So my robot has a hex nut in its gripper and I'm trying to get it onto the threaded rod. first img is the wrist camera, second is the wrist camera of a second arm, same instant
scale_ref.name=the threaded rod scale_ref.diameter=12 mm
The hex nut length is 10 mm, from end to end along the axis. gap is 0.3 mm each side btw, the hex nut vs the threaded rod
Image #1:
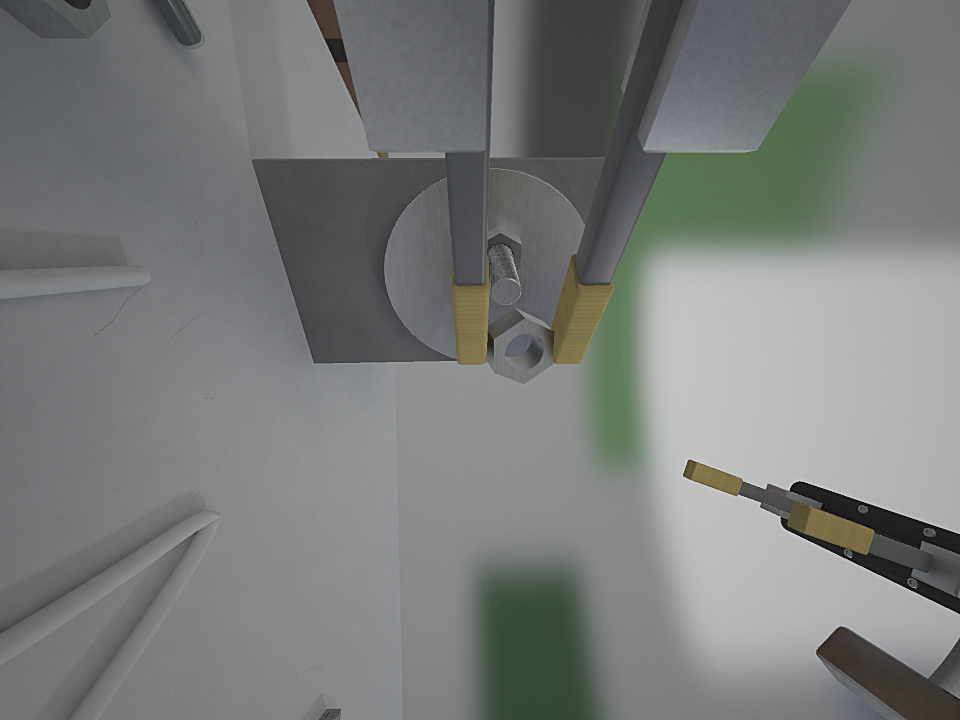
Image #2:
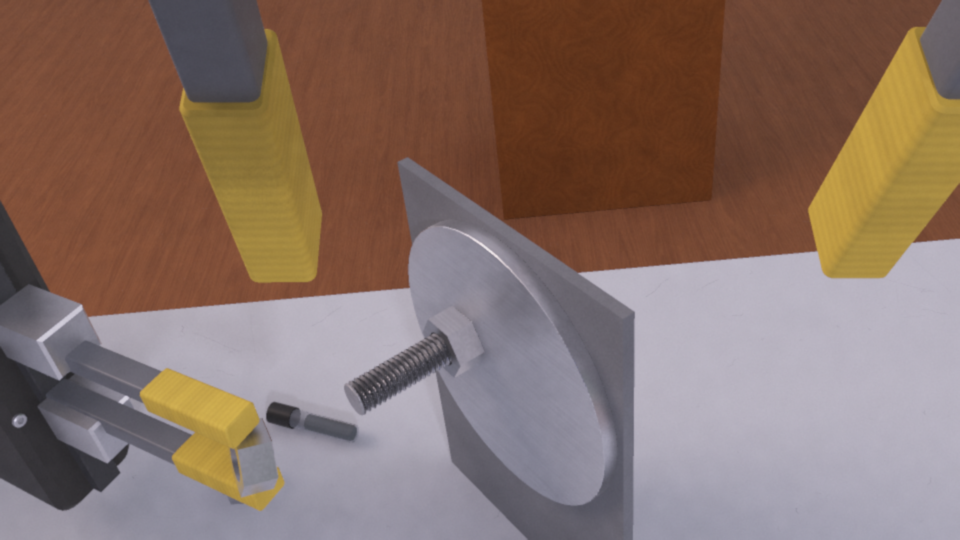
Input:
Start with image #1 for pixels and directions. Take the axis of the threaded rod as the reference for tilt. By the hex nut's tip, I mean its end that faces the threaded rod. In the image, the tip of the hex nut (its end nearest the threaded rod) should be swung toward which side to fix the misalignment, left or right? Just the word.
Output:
right
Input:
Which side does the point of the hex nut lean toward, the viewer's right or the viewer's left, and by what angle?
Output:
The viewer's left, 14°
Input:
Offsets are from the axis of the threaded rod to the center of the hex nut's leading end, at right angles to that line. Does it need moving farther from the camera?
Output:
No.
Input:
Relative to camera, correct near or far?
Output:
Near
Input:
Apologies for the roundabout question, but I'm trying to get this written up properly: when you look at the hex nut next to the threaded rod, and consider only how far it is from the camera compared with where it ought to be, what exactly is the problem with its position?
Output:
It's too far from the camera
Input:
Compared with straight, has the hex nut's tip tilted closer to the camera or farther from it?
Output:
Farther from the camera.
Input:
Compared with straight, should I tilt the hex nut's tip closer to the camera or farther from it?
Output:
Closer to the camera.
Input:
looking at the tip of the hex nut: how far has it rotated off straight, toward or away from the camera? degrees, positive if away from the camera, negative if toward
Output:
+8°
